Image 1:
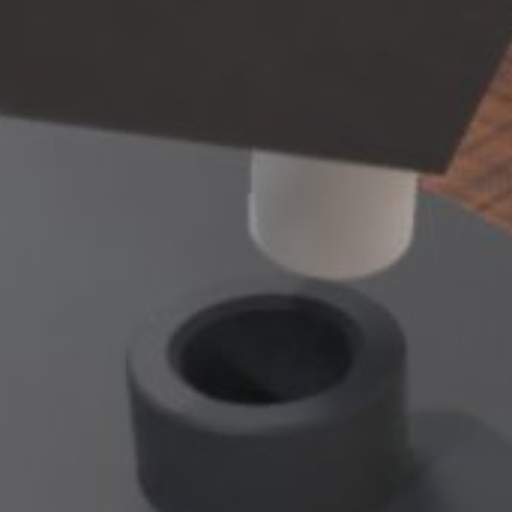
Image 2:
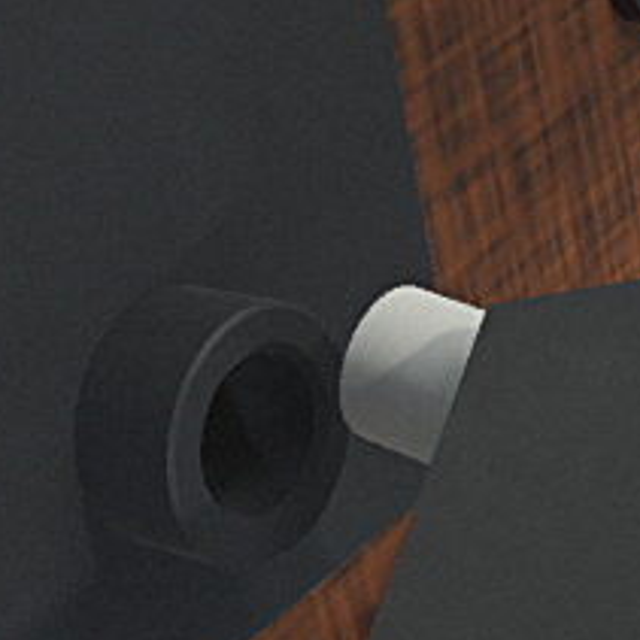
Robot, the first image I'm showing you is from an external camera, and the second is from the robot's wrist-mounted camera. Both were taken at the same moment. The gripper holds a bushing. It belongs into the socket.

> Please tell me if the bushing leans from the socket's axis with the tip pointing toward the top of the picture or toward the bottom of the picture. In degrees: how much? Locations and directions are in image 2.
up, 9°

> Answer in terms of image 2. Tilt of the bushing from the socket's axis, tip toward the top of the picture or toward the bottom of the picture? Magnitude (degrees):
up, 9°

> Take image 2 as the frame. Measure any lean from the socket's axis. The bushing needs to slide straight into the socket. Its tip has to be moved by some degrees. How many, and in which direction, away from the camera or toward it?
5 degrees, away from the camera.

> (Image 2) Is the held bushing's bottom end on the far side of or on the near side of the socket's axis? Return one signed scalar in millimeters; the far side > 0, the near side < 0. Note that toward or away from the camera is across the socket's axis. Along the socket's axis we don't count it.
5.8

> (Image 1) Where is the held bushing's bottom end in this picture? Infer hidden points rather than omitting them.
(330,225)

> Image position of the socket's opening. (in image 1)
(266,348)

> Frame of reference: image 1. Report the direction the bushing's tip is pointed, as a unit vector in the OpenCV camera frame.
[-0.11, 0.69, 0.72]

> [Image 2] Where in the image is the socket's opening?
(267,437)

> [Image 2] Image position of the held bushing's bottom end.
(389,362)

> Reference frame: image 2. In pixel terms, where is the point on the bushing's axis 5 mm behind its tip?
(445,383)

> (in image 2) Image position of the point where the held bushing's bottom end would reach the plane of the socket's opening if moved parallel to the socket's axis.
(335,351)

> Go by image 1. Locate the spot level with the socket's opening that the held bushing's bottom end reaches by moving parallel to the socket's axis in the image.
(334,284)

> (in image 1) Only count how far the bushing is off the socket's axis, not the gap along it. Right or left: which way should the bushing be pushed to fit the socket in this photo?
It should be pushed to the left.

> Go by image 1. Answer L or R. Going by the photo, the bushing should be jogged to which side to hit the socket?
L
